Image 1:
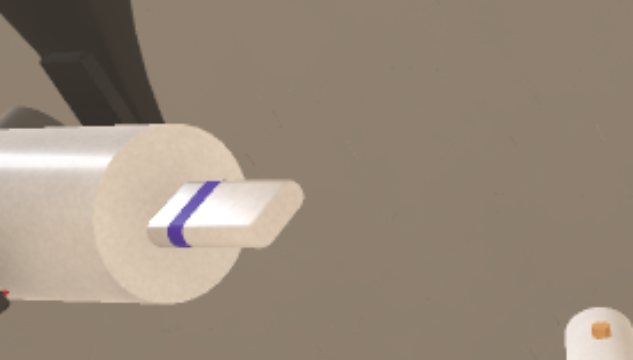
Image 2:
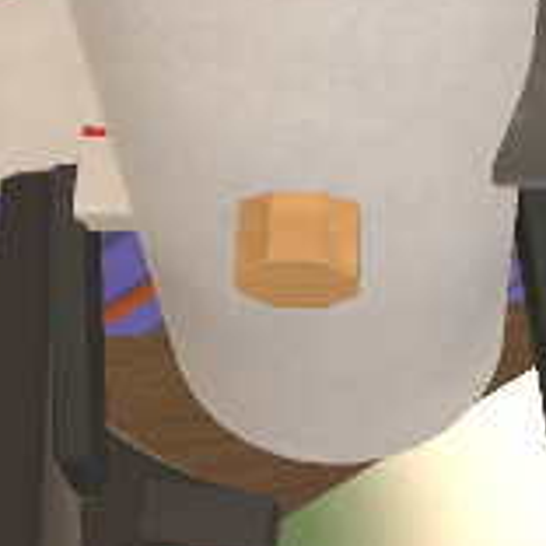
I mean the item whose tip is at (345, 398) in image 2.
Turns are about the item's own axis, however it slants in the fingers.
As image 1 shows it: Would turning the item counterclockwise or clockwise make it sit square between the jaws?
Clockwise
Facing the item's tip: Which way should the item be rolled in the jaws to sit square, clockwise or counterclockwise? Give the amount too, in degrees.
Clockwise, 7.6°
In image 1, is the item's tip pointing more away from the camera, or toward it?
Toward
